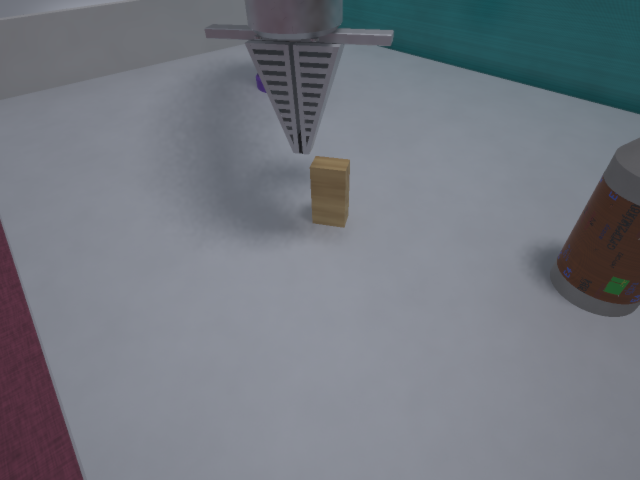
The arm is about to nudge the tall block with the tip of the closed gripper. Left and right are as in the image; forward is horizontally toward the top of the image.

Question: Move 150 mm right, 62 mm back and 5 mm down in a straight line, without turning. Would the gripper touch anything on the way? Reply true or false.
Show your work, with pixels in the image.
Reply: Path of the gripper's tip: [303, 150] to [537, 199]
Height above the table: 95 mm to 91 mm
Nothing is in the way.
Answer: false
